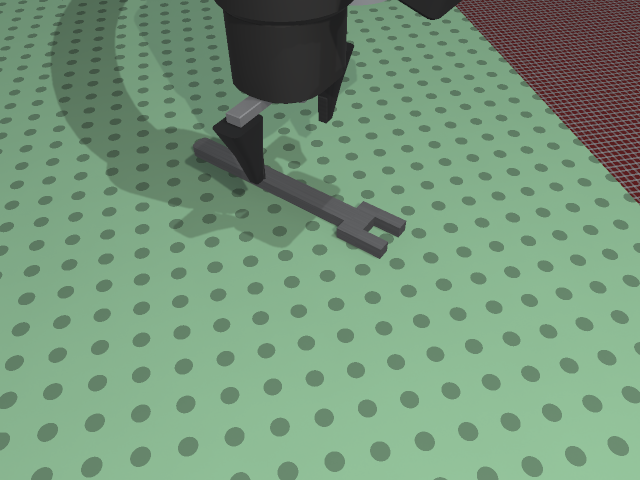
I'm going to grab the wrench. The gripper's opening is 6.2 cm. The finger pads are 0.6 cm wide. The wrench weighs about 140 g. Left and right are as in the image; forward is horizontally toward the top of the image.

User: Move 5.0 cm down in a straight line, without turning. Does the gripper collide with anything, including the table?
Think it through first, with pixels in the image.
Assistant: Path of the gripper's tip: (293, 148) to (296, 209)
Height above the table: 3.8 cm to -1.1 cm
After 3.9 cm, a finger hits the table at (263, 224).
Answer: Yes
